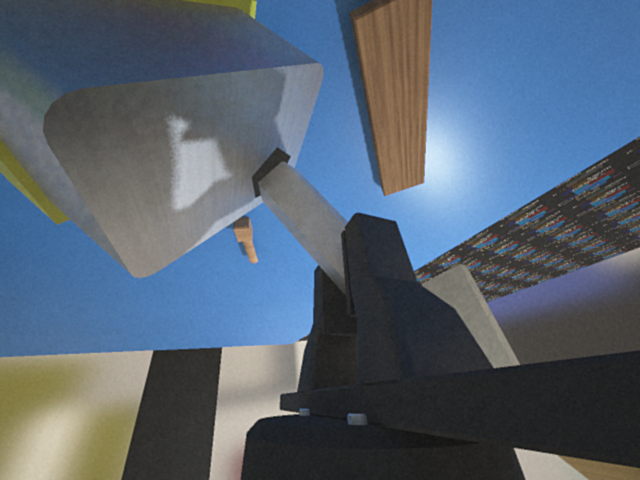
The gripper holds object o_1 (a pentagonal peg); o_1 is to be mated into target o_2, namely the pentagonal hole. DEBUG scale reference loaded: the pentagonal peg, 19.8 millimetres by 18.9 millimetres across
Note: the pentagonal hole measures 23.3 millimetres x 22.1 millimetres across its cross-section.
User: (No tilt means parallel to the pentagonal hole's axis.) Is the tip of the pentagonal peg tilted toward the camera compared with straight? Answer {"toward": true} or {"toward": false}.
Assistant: {"toward": false}

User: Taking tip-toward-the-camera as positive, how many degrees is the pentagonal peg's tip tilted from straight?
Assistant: -8 degrees

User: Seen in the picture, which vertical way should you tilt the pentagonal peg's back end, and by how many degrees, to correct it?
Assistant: Up, 9°

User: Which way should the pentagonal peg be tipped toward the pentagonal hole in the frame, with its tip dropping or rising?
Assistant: dropping

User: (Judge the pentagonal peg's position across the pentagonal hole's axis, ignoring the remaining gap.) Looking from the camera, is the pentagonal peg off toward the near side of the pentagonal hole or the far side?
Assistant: Far side

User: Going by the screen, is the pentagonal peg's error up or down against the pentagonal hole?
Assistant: The error is down on the screen.

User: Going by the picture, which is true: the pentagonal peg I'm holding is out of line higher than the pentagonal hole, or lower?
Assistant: lower

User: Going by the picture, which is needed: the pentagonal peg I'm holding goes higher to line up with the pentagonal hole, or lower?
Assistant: higher
